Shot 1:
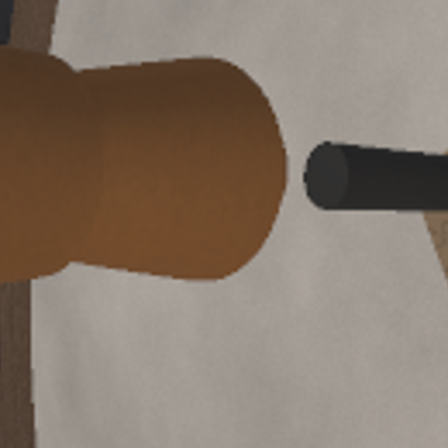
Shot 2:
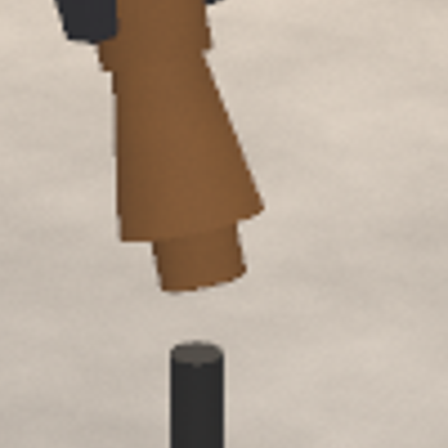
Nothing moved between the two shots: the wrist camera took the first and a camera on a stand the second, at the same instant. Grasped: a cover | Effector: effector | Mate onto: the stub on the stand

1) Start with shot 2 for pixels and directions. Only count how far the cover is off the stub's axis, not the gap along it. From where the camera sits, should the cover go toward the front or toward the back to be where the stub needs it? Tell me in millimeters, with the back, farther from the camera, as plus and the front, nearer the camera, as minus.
+1 mm
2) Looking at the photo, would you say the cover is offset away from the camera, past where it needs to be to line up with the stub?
No
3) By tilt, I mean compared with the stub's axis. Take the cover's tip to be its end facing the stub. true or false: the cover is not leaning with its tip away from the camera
true
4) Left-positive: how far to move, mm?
1 mm
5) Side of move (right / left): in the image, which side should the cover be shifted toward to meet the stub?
Left
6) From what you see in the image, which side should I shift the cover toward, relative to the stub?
The left
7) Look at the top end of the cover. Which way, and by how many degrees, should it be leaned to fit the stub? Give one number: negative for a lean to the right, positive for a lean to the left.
-11.5°
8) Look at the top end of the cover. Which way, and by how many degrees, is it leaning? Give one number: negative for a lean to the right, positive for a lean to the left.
+11.5°
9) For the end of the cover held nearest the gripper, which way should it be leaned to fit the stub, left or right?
right
